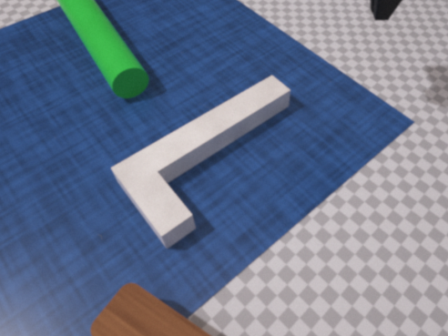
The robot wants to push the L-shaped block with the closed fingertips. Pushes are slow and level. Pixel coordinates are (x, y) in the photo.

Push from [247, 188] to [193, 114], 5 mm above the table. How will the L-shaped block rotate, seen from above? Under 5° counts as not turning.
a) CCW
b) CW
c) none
a

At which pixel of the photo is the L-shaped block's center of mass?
[200, 148]

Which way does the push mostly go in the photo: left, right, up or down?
up
